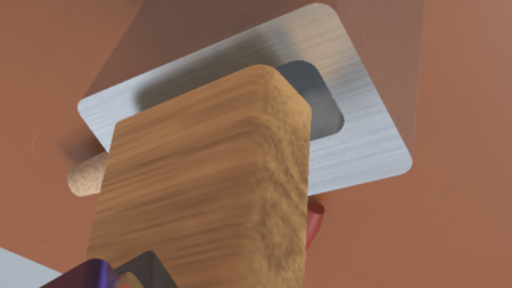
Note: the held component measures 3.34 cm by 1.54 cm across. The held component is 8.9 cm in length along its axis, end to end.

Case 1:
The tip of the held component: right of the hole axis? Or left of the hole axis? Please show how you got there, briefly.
Tip at (206, 120), hole at (238, 122)
Gap along the axis ≈ 3.9 mm
Pushed straight in, it lands at (212, 107)
Its miss has a component of 30.6 px left
Scale that way ≈ 5.72 px/mm
Offset = 30.6 / 5.72 = 5.3 mm
Final answer: Left
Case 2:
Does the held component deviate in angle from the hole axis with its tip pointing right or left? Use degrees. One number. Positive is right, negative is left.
-11
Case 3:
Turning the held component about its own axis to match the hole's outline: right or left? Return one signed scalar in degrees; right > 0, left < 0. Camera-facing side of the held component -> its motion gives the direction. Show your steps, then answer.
Across its tip, its midline runs from (134, 147) to (293, 87)
Matched to the hole, that would run from (131, 144) to (296, 91)
So it's rolled about 3° left
Final answer: 3
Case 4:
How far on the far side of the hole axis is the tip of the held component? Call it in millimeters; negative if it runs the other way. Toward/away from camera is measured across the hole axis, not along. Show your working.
Tip at (206, 120), hole at (238, 122)
Gap along the axis ≈ 3.9 mm
Pushed straight in, it lands at (212, 107)
Its miss has a component of 5.1 px toward the camera
Scale that way ≈ 4.48 px/mm
Offset = 5.1 / 4.48 = 1.1 mm
Final answer: -1.1
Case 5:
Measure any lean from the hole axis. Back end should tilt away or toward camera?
toward
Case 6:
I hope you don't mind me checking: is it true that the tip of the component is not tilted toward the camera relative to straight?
No
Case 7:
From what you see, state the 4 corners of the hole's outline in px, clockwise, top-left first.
(140, 117), (309, 54), (351, 129), (182, 177)
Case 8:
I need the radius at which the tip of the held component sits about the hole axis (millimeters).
5.5 mm
